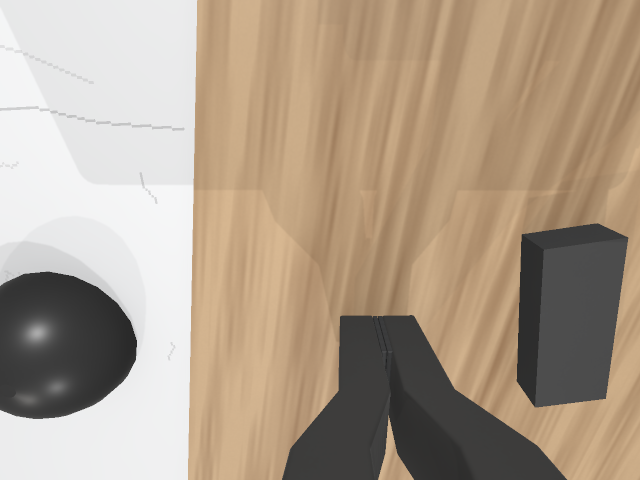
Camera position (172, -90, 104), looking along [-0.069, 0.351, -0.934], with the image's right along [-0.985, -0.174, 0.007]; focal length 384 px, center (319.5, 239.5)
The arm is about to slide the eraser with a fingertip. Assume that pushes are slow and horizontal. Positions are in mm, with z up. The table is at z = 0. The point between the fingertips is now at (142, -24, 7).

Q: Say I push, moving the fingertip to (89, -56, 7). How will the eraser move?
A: It slides, and turns clockwise by about 25° (seen from above).
